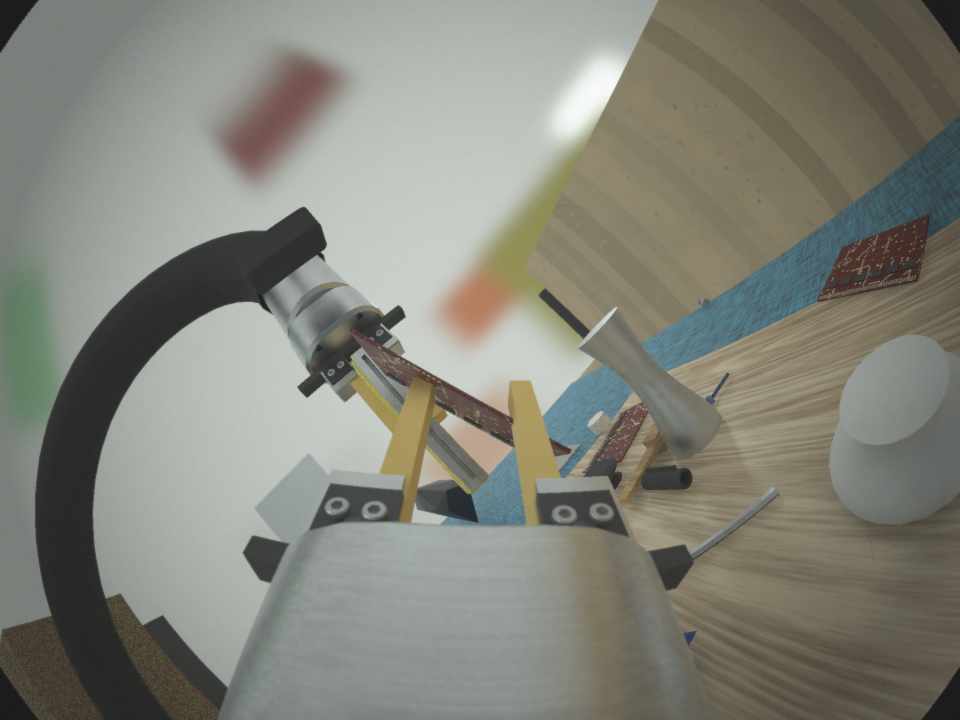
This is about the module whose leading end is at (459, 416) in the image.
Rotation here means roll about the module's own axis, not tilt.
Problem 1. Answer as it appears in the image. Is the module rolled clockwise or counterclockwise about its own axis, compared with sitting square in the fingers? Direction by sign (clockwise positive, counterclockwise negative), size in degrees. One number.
28

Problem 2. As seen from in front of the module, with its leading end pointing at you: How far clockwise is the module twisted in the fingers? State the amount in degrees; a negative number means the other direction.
-28

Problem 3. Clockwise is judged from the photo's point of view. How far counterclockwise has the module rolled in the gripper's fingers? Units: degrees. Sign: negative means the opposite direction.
-28
